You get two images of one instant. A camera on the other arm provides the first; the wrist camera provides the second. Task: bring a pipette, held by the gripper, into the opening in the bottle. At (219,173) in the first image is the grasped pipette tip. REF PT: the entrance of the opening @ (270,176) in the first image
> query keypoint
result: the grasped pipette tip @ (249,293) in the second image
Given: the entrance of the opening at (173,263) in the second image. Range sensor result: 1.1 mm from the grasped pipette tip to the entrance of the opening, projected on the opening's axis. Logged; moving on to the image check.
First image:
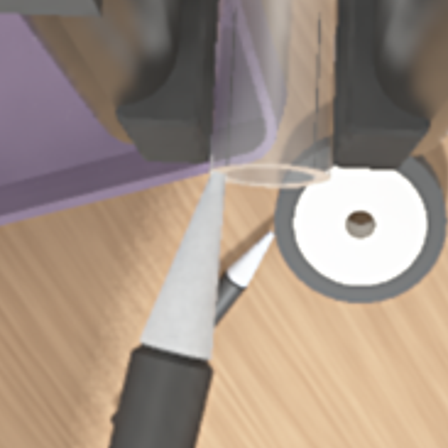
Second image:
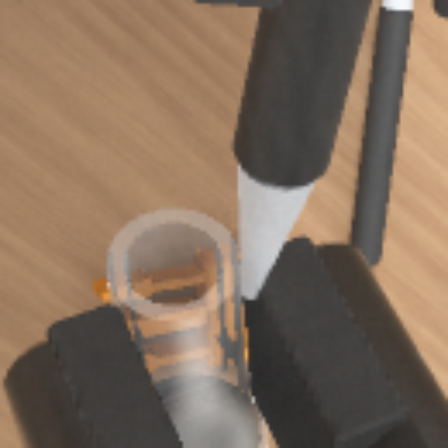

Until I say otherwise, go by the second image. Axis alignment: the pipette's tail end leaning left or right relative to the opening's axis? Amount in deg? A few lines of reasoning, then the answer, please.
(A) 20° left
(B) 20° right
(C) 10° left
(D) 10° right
Tip at (249,293)
30 mm back along its center line: (305,47)
If it were straight, that would be at (243,83)
The difference has a component of 66.1 px right
At about 12.95 px/mm, that's 66.1 / 12.95 = 5.1 mm
Its tail end leans asin(5.1 / 30) = 10° that way, so its tip points left
Answer: D
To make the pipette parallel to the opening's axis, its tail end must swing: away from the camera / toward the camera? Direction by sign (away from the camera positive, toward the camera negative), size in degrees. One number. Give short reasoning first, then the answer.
Tip at (249,293)
30 mm back along its center line: (305,47)
If it were straight, that would be at (243,83)
The difference has a component of 37.8 px away from the camera
At about 10.01 px/mm, that's 37.8 / 10.01 = 3.8 mm
Its tail end leans asin(3.8 / 30) = 7° that way, so its tip points toward the camera
Answer: -7
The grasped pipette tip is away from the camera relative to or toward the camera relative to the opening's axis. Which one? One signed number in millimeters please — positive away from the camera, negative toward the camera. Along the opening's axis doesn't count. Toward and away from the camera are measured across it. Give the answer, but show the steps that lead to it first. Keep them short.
The second image: tip at (249,293), opening at (173,263)
The first image: tip at (219,173), opening at (270,176)
Let g be the gap along the axis, d the offset away from the second image's camera, and s the offset to the right in the second image
s ≈ 6.7 mm
In the second image it looks -3.3 mm out along the axis: 0.55 g + 0.84 d - 0.03 s = -3.3
In the first image it looks -0.1 mm out along the axis: 0.98 g + 0.17 d - 0.06 s = -0.1
Solving: g = 1.1 mm, d = -4.4 mm
Answer: -4.4
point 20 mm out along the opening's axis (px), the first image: (263,373)
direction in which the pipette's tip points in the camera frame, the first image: [0.23, -0.96, 0.16]
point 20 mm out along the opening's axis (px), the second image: (160,130)
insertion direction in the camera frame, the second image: [-0.11, 0.69, 0.71]
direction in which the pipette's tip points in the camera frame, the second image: [-0.25, 0.77, 0.58]
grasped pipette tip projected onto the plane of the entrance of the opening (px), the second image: (249,299)
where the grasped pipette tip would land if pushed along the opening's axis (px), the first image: (219,162)
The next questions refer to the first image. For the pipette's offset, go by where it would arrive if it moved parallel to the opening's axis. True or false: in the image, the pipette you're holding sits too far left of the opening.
True
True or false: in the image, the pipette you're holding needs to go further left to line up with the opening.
False
